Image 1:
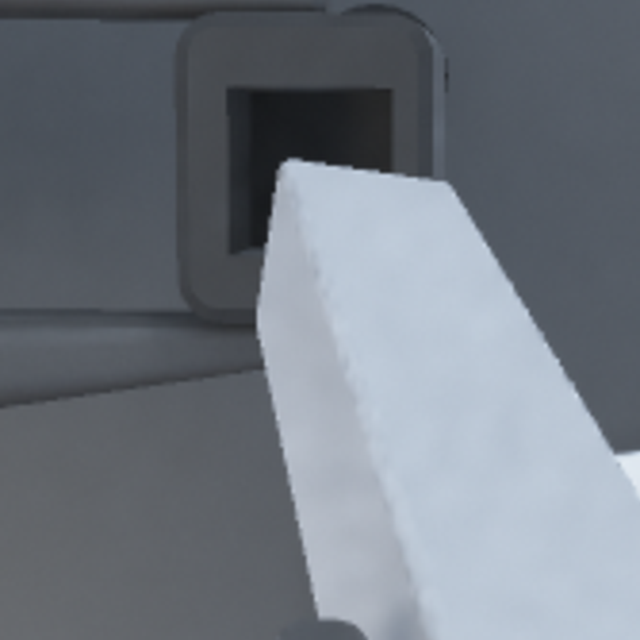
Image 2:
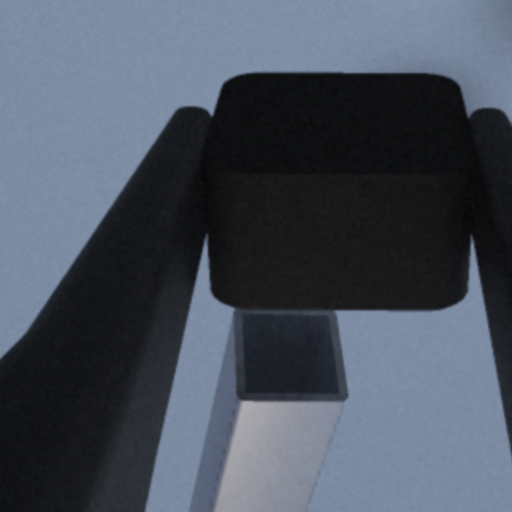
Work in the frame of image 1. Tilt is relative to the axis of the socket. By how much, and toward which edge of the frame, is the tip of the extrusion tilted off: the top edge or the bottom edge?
12.2° toward the top edge
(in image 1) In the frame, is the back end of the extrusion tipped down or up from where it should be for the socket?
down
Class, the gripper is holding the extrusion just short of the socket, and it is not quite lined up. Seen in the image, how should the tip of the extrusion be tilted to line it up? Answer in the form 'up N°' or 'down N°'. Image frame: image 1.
down 12.2°
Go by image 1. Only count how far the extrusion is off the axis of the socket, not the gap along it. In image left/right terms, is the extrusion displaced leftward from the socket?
No
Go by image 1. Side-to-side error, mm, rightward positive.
8.5 mm
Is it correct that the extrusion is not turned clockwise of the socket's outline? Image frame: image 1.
No
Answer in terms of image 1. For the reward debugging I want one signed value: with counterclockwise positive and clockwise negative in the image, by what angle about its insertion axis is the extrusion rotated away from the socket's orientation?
-9.3°
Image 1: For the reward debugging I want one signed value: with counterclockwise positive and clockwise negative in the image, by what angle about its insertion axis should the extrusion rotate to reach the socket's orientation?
9.3°
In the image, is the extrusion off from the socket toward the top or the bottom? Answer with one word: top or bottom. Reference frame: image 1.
bottom
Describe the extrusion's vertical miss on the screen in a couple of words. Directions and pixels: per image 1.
Too far down
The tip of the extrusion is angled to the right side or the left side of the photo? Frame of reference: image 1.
It is angled to the left side.
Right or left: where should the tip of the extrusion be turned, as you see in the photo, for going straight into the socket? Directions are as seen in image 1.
right
